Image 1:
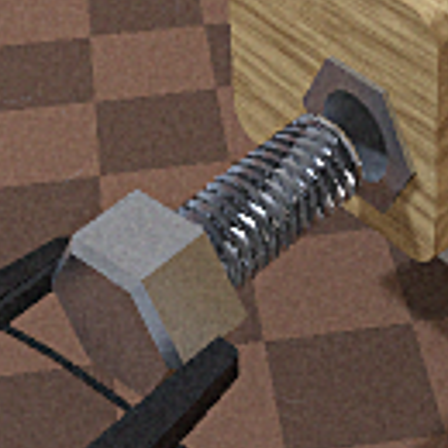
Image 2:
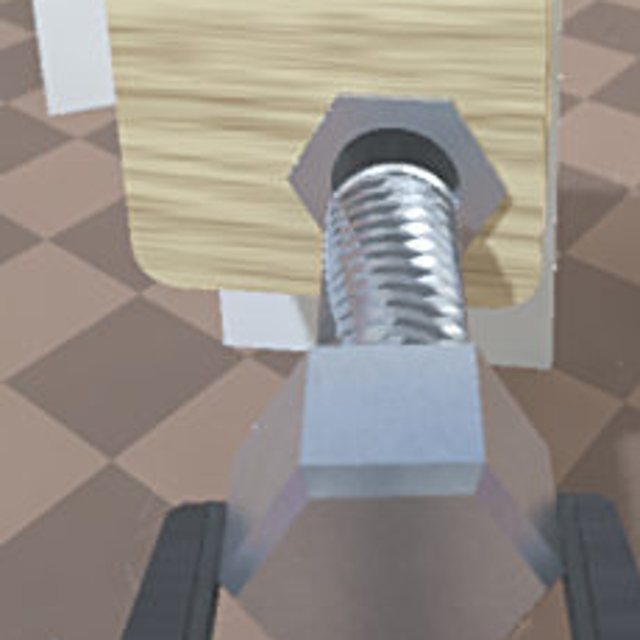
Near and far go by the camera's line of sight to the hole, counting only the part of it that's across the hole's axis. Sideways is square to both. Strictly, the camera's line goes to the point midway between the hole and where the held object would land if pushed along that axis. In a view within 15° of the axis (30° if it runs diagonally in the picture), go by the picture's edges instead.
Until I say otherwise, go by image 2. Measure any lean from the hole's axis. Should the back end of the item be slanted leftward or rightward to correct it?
It should be slanted leftward.
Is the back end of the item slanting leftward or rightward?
It slants rightward.
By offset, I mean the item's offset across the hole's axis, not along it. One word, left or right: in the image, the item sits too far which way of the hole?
right
